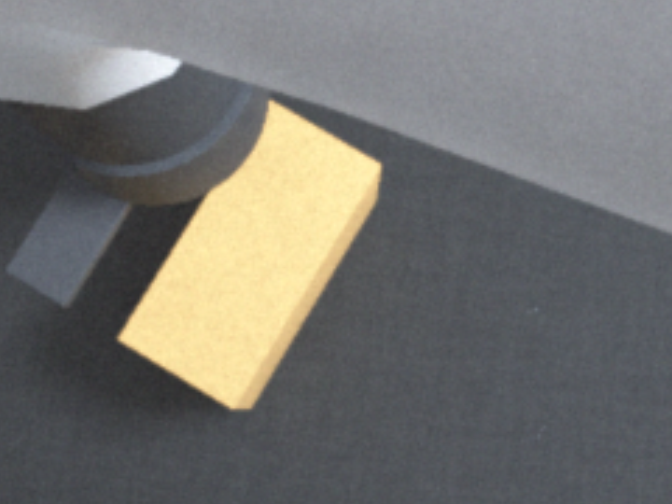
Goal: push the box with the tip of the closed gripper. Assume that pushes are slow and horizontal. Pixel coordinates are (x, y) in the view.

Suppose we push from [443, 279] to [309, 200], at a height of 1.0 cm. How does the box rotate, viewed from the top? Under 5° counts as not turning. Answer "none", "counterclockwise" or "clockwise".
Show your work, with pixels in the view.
In the view, it goes mostly left.
The center of mass is at [258, 263]. Projected to the push's height, it's at [263, 271].
The push's line passes above the center of mass.
Pushing left, above the center of mass, turns it counterclockwise.
Answer: counterclockwise
